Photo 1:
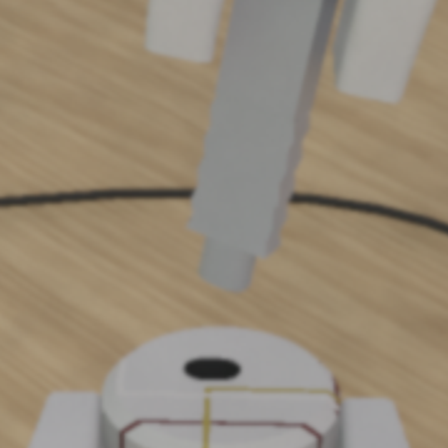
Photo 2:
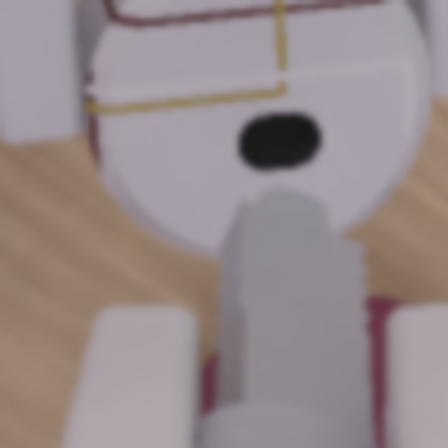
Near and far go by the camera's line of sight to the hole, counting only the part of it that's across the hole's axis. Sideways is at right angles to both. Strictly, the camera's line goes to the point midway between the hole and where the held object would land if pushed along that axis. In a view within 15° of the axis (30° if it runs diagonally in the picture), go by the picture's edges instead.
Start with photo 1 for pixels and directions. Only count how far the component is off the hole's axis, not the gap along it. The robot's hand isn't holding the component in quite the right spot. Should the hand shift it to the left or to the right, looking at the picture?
It should shift it to the left.

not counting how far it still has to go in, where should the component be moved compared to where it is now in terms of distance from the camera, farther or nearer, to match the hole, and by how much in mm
nearer, 1 mm

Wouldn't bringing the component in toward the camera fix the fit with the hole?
Yes

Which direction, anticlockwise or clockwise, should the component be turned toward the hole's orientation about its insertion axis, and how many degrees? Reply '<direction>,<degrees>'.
anticlockwise,25

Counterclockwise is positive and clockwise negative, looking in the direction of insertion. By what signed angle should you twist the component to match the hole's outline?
+25°

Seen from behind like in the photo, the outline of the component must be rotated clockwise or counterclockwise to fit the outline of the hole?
counterclockwise

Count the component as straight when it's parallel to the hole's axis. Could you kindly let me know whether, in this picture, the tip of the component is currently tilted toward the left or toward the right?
The tip is tilted toward the left.

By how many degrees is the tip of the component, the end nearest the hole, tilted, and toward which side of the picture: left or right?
10° to the left

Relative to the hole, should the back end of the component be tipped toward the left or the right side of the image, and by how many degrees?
Toward the left side, 10 degrees
